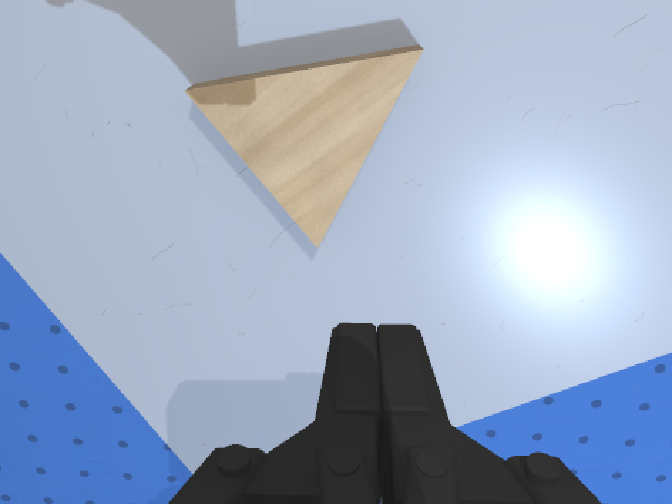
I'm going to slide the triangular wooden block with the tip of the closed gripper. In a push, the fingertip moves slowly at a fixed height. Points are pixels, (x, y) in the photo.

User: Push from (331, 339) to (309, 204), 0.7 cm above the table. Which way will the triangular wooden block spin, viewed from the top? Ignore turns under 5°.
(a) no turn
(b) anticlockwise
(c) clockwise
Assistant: a
